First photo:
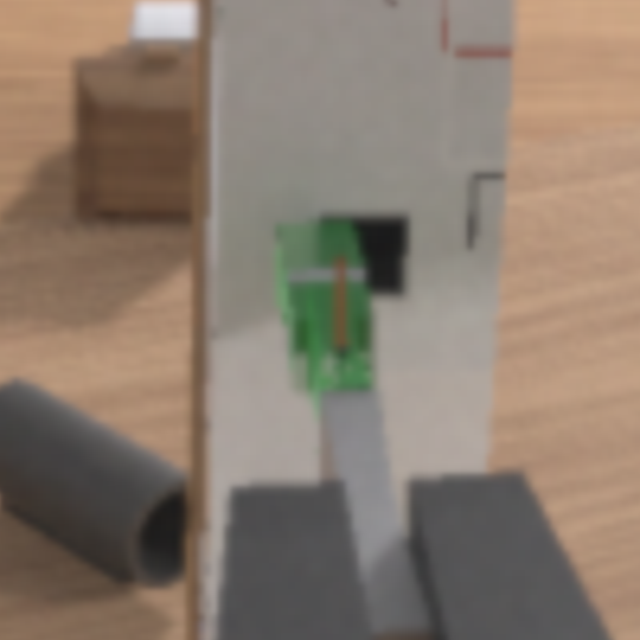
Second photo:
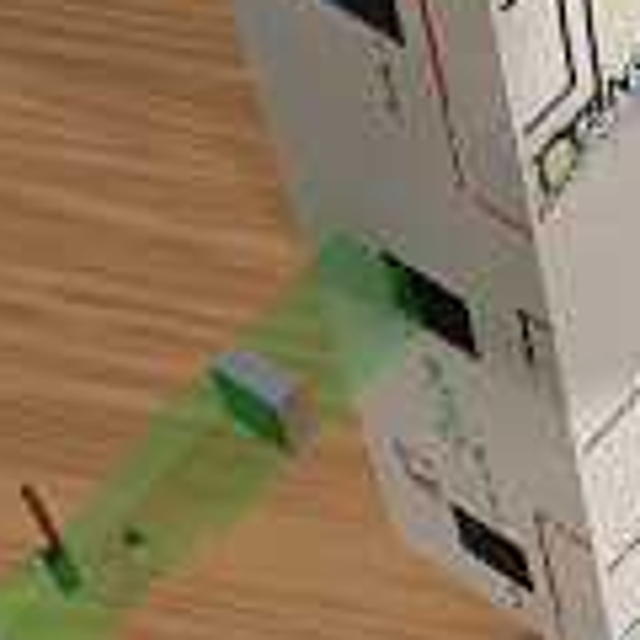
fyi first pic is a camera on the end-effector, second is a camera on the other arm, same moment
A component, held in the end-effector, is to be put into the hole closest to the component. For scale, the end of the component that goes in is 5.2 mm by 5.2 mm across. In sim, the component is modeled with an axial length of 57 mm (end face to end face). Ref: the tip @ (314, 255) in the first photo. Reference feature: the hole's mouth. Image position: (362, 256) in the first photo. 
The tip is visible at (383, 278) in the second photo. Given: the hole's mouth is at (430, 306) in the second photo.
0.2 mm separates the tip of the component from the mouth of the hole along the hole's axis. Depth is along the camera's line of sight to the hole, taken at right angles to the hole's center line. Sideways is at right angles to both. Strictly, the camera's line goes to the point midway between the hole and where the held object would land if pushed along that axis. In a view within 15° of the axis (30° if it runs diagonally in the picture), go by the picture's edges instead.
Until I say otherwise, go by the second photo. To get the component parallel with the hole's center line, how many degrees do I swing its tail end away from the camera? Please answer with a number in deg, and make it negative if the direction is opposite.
+1
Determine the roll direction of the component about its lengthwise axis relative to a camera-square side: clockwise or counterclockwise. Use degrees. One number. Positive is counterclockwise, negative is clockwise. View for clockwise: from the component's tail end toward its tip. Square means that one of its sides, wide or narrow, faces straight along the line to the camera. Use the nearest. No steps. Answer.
+33
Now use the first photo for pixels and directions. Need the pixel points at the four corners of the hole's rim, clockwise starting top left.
(321, 216), (406, 216), (402, 294), (318, 295)
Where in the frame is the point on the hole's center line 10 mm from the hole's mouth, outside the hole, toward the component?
(375, 315)
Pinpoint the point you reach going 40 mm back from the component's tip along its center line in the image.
(366, 532)
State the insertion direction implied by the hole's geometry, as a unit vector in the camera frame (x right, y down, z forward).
[0.00, -0.27, 0.96]
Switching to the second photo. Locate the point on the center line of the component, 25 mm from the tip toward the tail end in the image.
(66, 596)
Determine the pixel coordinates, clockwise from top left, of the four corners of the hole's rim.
(383, 251), (463, 302), (477, 359), (399, 309)
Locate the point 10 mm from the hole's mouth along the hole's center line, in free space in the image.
(310, 430)
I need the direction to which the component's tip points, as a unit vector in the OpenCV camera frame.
[0.58, -0.67, 0.47]
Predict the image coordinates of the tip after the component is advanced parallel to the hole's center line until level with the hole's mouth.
(385, 276)
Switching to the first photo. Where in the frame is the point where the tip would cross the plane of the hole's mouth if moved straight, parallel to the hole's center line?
(314, 254)
